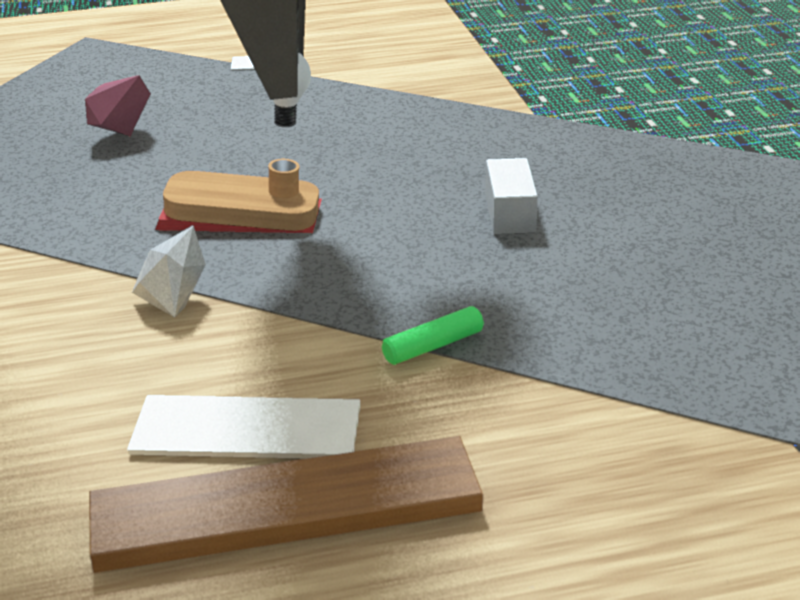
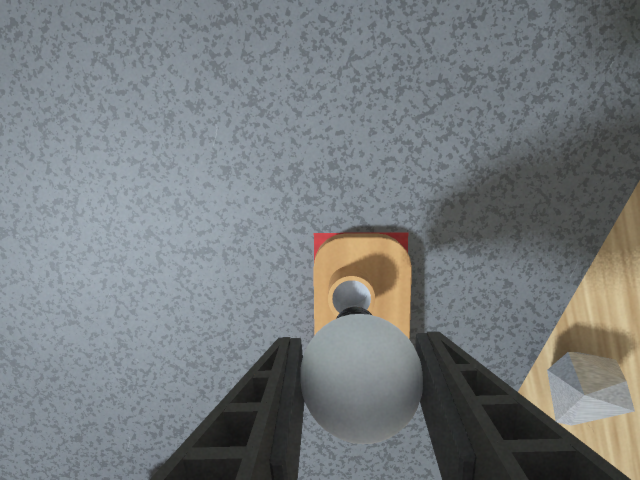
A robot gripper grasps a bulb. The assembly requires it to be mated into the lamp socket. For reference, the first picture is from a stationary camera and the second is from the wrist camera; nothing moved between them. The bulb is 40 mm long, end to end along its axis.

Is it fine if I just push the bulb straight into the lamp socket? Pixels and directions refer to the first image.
Yes. It's lined up and straight, so guide it straight in.
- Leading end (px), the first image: (285, 123)
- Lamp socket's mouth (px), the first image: (283, 165)
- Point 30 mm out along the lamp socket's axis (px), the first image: (284, 114)
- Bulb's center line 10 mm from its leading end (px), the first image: (285, 105)
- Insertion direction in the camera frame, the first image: [-0.06, 0.83, 0.55]
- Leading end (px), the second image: (354, 325)
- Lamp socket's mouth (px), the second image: (351, 298)
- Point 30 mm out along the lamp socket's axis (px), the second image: (355, 334)
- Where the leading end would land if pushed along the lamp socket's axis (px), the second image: (351, 297)
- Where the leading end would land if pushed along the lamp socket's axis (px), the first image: (284, 165)
